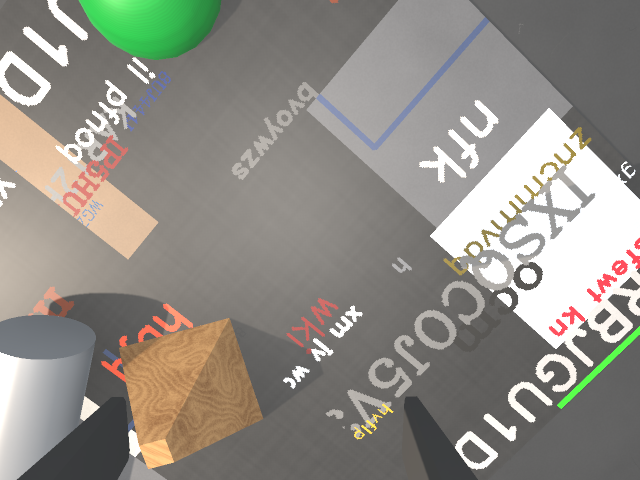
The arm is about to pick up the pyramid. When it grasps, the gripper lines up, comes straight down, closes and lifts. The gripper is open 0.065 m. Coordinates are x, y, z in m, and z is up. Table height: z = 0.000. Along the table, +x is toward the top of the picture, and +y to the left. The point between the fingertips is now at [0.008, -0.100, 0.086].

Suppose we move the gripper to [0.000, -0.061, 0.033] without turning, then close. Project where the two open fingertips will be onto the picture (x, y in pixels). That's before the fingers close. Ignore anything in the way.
[78, 358] and [262, 358]

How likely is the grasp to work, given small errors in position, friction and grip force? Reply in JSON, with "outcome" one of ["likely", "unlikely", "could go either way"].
{"outcome": "unlikely"}

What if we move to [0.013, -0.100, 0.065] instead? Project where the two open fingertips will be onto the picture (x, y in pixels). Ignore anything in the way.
[157, 366] and [388, 365]

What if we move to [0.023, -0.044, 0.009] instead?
[59, 276] and [224, 277]
